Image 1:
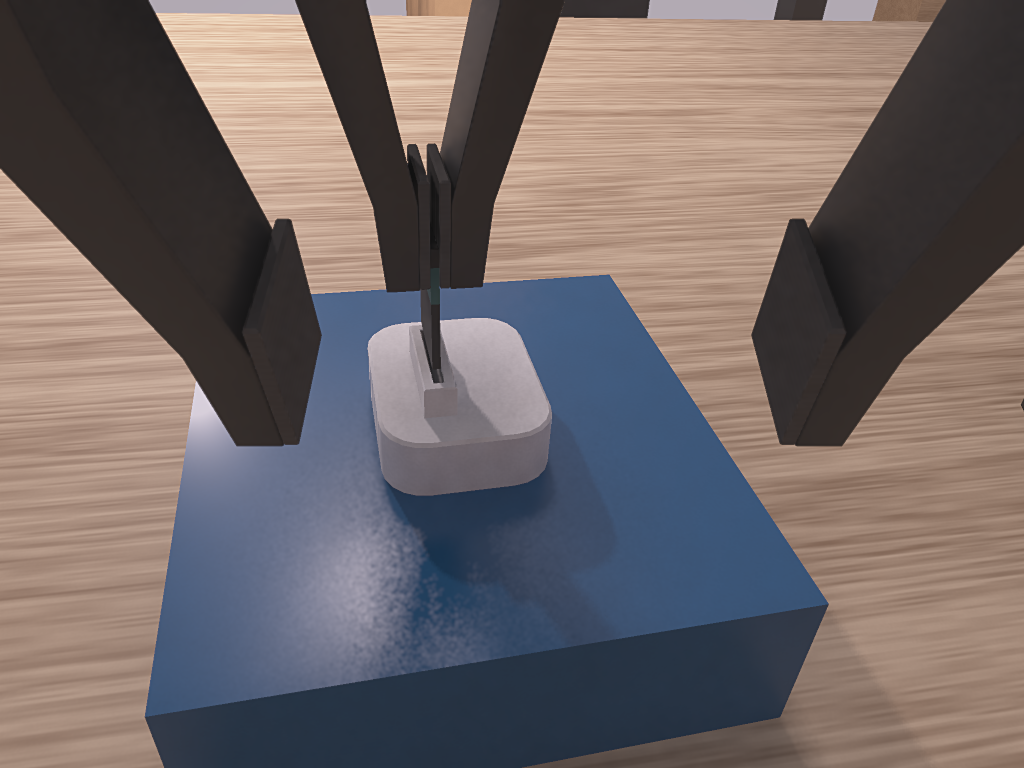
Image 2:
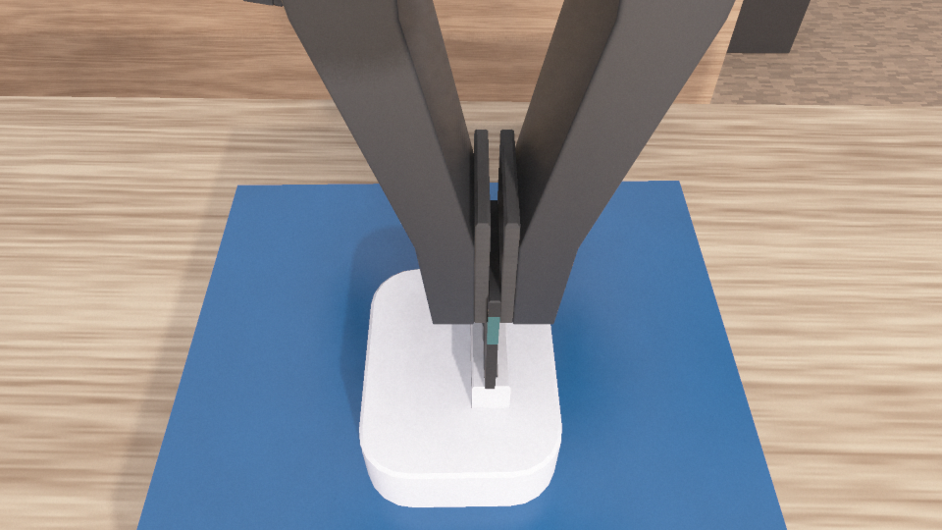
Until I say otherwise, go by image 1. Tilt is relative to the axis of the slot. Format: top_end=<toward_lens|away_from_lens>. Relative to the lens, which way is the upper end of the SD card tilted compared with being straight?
top_end=away_from_lens
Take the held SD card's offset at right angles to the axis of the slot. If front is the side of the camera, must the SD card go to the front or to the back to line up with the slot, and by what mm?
To the front, 3 mm.
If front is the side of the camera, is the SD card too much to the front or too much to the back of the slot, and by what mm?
Too much to the back, 3 mm.
